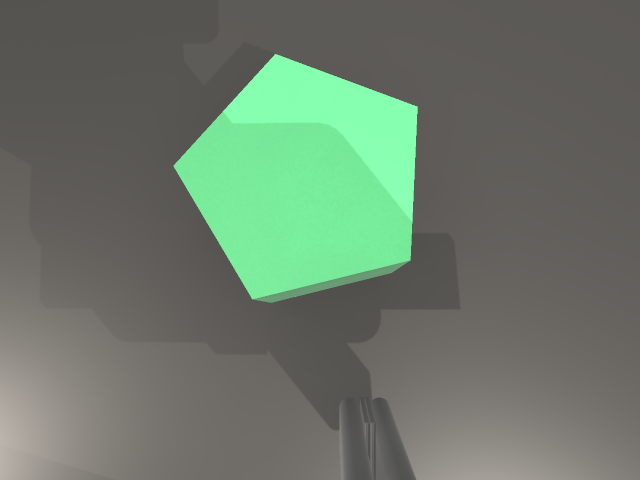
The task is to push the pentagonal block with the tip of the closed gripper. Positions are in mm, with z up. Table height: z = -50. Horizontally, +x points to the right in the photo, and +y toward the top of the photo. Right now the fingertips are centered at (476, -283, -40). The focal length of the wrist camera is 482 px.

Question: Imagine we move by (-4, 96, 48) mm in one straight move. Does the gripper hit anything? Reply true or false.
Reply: true

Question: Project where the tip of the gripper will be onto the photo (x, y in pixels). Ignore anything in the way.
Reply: (355, 30)

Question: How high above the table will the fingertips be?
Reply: 58 mm

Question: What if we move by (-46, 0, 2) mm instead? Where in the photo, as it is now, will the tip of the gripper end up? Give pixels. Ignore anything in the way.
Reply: (206, 428)

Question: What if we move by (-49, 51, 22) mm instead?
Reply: (185, 244)
